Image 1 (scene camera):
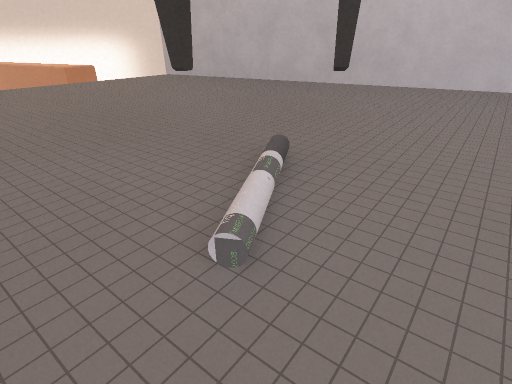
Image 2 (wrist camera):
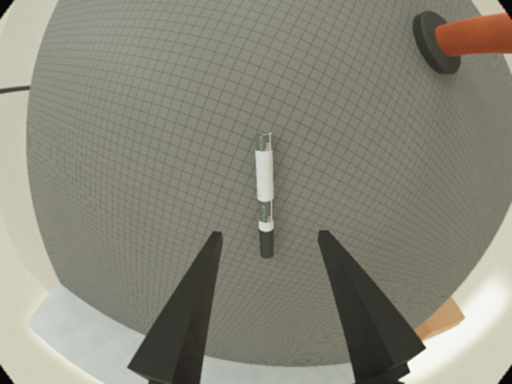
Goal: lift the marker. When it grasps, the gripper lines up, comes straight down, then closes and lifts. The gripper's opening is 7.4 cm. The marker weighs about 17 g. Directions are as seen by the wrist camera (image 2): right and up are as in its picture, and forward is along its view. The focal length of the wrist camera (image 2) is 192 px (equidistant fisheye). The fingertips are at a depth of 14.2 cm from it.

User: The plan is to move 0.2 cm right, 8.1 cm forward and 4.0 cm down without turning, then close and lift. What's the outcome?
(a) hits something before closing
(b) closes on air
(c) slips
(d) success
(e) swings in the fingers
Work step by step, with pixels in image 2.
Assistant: Open fingertips: (236, 252) and (297, 252)
Their height above the table: 0.8 cm
Way in: clear.
The fingers overlap it by 0.8 cm from their tips.
Width at the pads: 1.6 cm
Once gripped, the pads press on it head-on.
Weight: about 17 g
Center of mass: (265, 203), 6.7 cm horizontally from the middle of where it's gripped
The pads can hold that.
Answer: d
